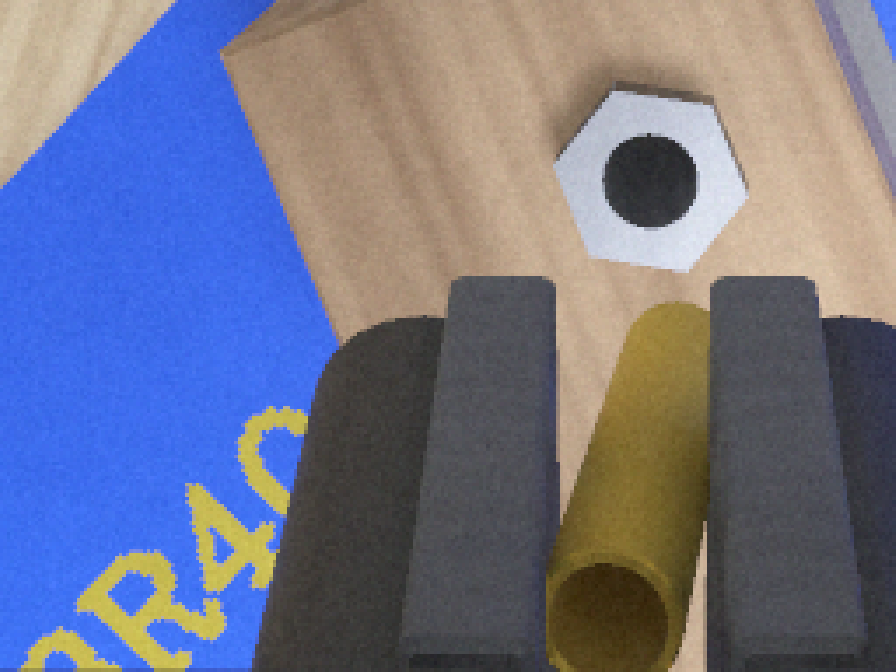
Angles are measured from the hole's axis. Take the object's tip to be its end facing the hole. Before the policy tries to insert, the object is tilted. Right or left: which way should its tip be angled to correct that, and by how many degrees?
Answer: Left, 4 degrees
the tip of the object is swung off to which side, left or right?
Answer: right
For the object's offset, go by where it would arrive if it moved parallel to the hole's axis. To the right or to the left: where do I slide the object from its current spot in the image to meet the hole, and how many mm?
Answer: To the left, 3.4 mm
